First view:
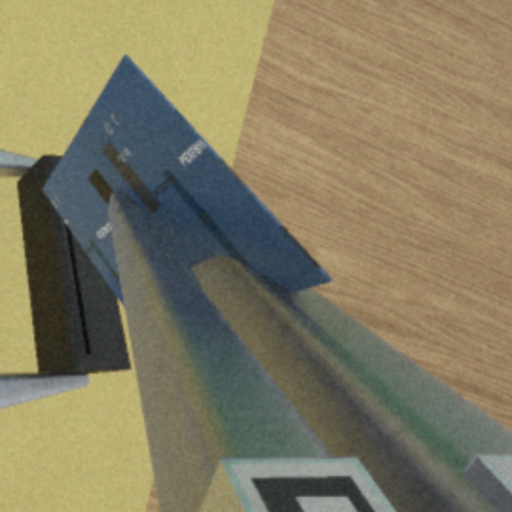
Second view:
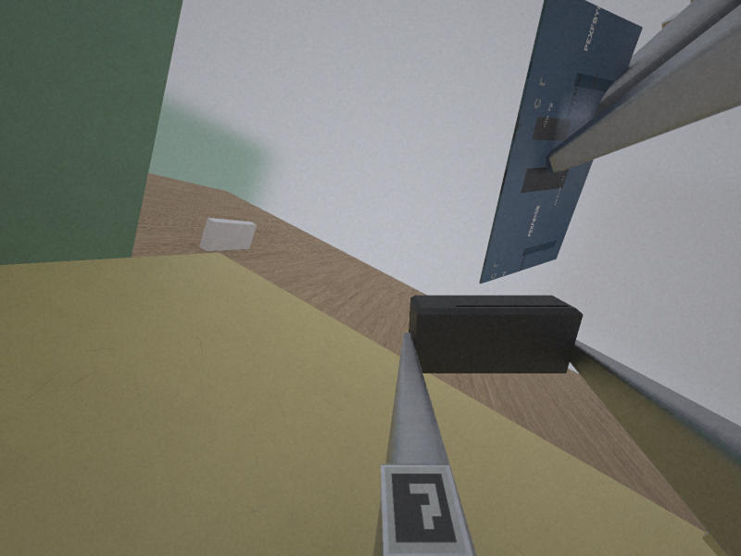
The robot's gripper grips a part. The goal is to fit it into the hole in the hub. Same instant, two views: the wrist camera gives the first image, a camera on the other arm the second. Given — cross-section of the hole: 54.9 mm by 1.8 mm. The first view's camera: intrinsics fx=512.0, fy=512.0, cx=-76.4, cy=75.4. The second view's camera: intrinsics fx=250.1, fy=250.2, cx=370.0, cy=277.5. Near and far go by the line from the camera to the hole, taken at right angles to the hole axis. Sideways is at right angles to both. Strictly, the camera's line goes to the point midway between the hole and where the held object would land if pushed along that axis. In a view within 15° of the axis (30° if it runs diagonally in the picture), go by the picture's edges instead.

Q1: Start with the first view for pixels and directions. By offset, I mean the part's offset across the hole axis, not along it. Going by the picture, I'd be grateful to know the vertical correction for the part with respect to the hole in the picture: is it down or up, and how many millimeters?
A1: Down, 1.8 mm

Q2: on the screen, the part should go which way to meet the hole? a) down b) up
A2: a

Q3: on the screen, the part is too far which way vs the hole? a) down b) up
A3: b

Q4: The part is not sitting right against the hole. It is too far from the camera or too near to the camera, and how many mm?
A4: Too near to the camera, by 2.7 mm.

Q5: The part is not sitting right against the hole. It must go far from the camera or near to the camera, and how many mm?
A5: Far from the camera, by 2.7 mm.

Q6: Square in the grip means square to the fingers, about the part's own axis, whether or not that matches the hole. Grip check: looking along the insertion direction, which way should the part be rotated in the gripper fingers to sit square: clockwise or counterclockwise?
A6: Clockwise

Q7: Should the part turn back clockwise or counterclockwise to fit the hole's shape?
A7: clockwise

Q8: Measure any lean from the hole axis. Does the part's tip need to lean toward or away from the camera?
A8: It needs to lean toward the camera.

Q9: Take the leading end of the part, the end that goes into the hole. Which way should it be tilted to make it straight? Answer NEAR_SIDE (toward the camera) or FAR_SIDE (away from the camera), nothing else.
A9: NEAR_SIDE

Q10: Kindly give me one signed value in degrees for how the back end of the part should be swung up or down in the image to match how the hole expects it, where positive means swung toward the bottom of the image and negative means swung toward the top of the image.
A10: +4°

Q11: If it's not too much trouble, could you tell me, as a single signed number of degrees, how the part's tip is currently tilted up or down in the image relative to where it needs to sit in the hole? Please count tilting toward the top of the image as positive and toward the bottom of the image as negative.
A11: -4°
